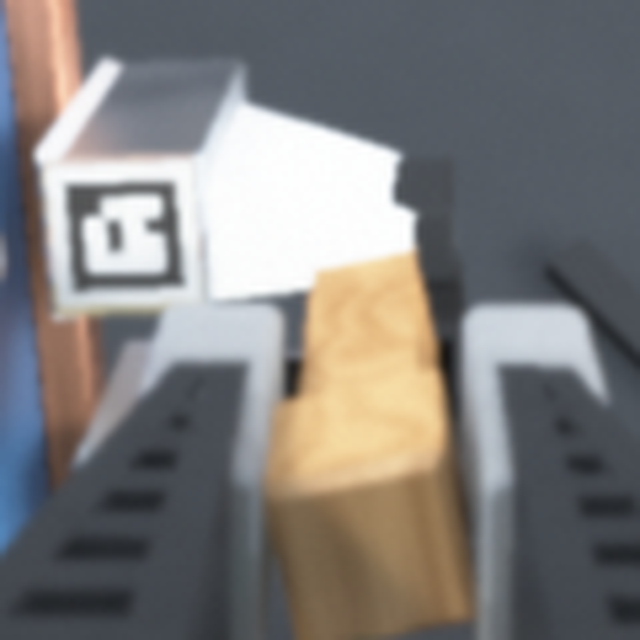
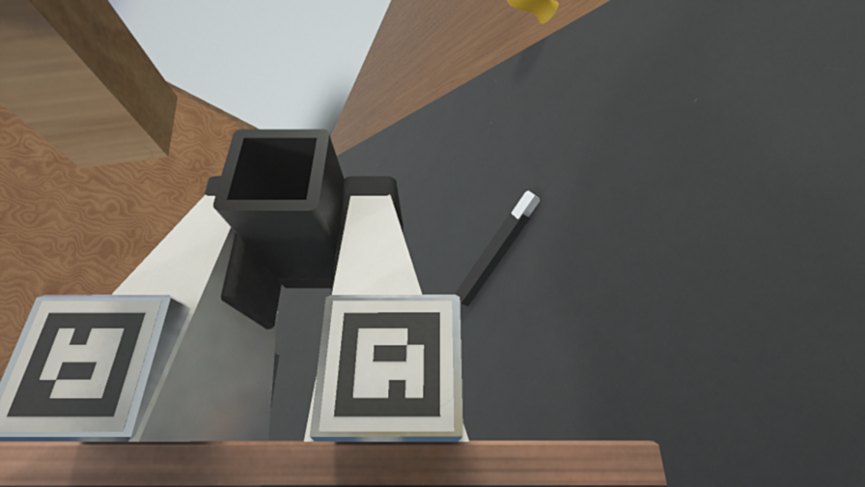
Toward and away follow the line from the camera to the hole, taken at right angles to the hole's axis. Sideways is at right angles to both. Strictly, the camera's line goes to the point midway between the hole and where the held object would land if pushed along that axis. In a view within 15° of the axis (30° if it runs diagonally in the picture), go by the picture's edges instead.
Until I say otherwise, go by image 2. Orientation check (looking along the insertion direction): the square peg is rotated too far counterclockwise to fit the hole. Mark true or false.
True
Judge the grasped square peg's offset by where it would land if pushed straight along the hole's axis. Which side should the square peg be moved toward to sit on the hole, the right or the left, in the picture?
right
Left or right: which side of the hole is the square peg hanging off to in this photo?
left
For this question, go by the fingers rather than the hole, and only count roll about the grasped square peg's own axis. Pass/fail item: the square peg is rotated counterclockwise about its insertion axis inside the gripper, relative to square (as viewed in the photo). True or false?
True
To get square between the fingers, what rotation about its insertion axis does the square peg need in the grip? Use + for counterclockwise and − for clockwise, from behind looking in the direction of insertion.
-13°
